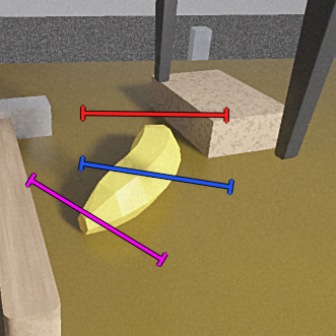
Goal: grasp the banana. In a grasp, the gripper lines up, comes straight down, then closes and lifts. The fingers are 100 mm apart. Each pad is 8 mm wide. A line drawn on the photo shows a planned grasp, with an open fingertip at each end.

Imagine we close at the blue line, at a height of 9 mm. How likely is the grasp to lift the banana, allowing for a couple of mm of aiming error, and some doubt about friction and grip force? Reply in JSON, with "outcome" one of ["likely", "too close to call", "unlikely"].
{"outcome": "likely"}
